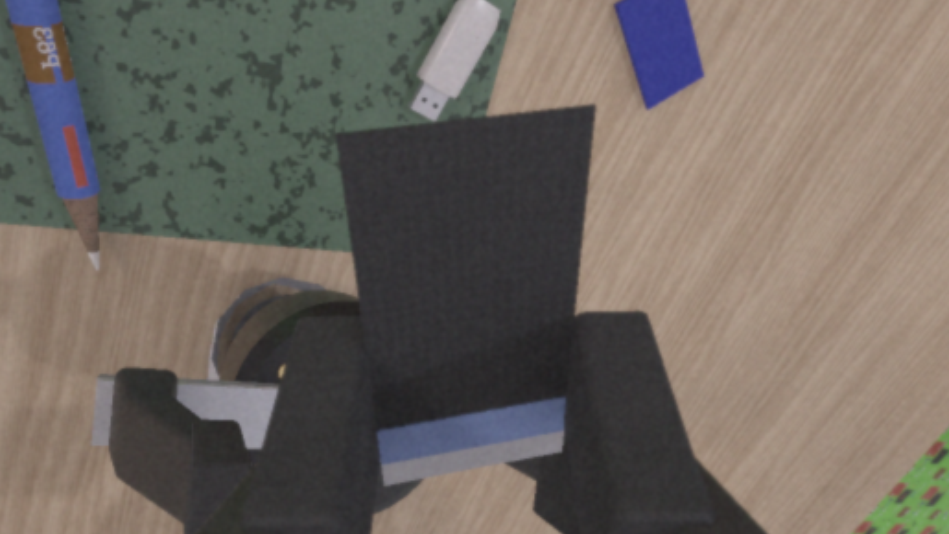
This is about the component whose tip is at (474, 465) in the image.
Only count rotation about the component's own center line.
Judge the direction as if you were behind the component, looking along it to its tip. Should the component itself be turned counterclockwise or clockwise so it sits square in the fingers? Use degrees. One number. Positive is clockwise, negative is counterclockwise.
13

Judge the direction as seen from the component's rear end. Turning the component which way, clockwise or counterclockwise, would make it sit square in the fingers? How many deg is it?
clockwise, 13 degrees

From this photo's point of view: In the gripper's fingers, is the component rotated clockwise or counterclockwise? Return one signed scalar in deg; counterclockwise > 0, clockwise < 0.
13

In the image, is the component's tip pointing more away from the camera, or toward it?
away
